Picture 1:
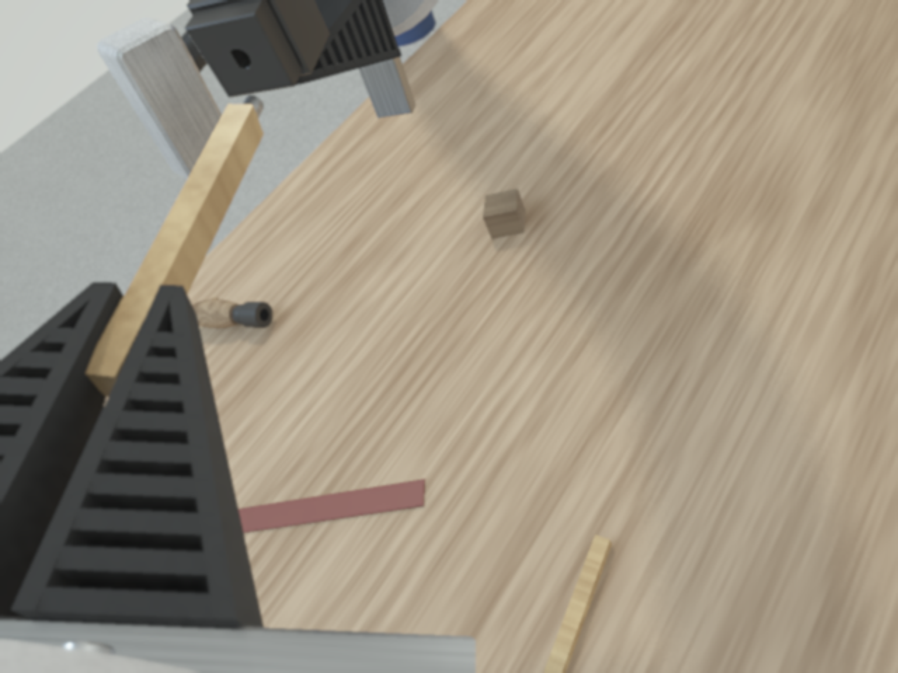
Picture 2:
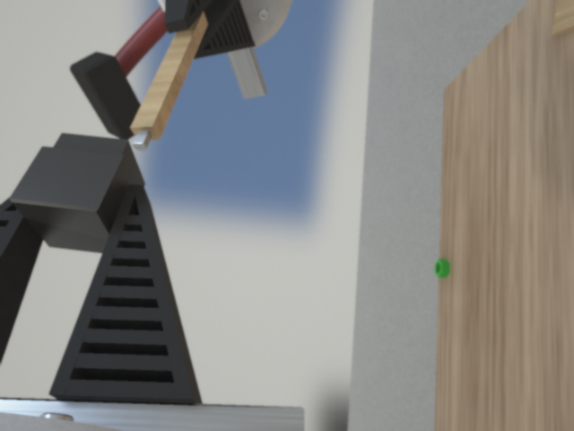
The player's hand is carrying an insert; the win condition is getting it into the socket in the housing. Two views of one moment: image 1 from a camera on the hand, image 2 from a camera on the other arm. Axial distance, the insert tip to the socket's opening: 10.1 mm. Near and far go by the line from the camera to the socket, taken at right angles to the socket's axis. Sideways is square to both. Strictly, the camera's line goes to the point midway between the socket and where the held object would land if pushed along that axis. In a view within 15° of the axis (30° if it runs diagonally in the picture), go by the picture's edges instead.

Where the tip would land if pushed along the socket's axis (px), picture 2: (128, 171)
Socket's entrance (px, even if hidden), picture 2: (106, 158)
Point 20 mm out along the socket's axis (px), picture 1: (207, 117)

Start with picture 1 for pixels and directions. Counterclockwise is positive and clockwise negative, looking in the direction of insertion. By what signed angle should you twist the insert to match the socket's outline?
+12°

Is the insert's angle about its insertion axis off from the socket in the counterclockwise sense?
No.
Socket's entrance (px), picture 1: (240, 59)
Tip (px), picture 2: (139, 146)
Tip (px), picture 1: (254, 103)
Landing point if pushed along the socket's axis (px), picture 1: (269, 74)
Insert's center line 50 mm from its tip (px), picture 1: (162, 283)
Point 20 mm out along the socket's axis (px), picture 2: (130, 110)
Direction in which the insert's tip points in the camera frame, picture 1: [0.16, -0.82, 0.55]
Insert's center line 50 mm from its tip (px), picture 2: (183, 49)

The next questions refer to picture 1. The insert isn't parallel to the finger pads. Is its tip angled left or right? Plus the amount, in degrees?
Right, 7 degrees
